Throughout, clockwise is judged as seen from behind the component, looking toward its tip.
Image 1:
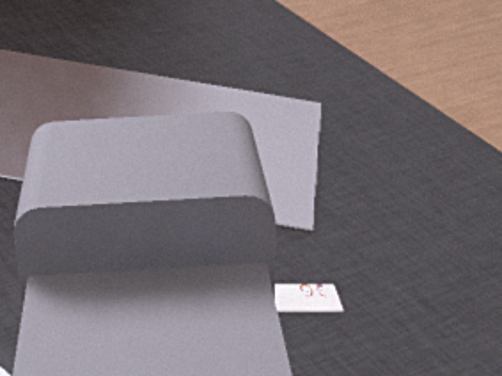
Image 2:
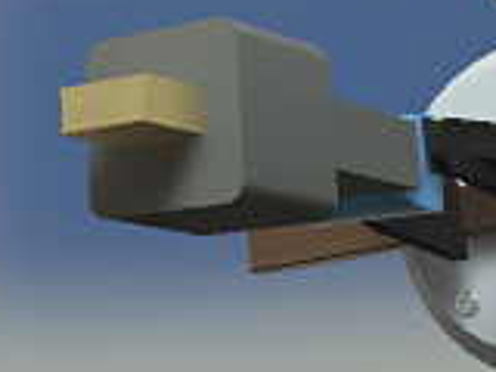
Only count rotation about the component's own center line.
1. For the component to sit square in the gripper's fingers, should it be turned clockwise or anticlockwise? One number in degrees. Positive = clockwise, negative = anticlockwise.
3
